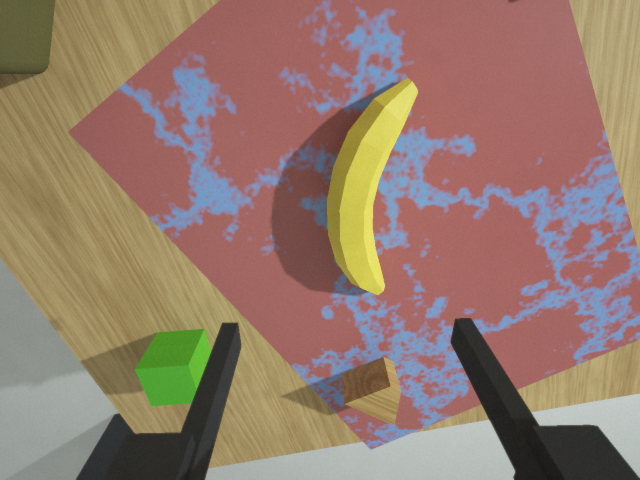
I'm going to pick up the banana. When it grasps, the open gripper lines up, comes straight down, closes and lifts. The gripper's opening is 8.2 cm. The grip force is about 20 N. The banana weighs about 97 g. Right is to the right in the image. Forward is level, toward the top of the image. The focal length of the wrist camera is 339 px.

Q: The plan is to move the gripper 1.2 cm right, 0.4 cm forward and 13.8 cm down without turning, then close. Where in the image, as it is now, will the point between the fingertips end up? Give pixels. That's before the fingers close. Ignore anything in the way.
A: [347, 202]

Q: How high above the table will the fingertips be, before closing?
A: 1.2 cm

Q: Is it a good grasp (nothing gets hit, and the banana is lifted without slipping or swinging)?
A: Yes.

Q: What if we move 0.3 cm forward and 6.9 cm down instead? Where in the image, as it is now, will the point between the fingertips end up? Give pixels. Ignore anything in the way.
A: [336, 245]

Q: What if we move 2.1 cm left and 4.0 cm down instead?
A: [296, 277]

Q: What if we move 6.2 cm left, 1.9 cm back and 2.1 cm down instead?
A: [207, 333]

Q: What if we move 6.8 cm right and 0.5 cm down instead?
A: [514, 322]

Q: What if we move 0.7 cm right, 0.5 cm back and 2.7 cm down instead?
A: [356, 300]

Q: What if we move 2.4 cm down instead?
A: [342, 296]

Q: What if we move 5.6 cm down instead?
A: [337, 260]
